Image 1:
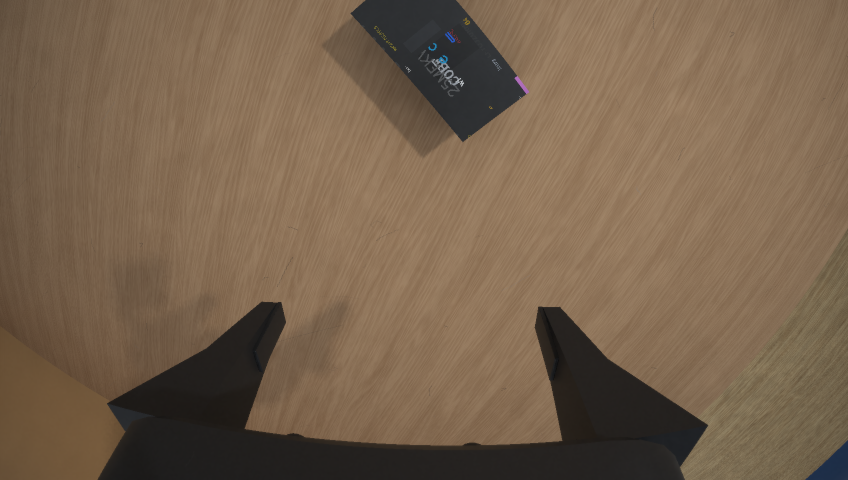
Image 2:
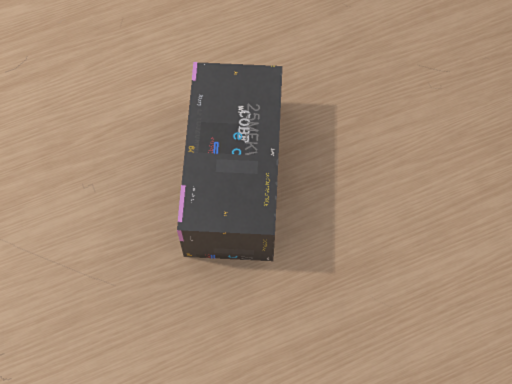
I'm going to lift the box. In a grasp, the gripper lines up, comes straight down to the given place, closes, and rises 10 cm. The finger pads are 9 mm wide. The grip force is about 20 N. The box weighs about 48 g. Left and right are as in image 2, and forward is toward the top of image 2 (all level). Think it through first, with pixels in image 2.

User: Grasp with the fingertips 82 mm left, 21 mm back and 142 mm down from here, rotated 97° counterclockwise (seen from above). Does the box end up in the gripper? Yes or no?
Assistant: Open fingertips: [153, 166] and [251, 52]
Their height above the table: 21 mm
Way in: clear.
The fingers overlap it by 19 mm from their tips.
They meet a corner or a slope.
That's too steep for friction to hold.
Answer: No
